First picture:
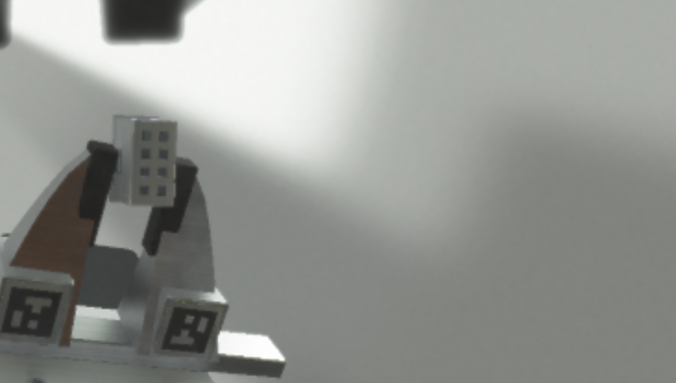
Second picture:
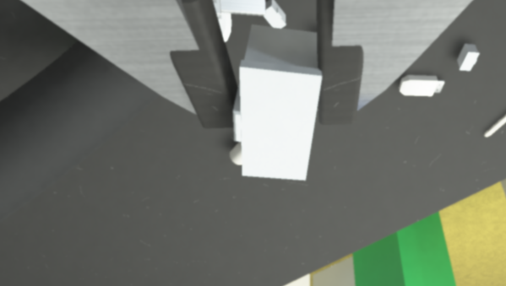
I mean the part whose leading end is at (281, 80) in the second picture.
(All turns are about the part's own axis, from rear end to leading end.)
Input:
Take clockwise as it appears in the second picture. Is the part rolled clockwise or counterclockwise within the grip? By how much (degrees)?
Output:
Clockwise, 9°
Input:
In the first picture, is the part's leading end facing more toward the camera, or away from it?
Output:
Toward
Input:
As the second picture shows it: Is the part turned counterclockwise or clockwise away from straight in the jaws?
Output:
Clockwise
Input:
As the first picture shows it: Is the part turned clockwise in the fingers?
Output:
No
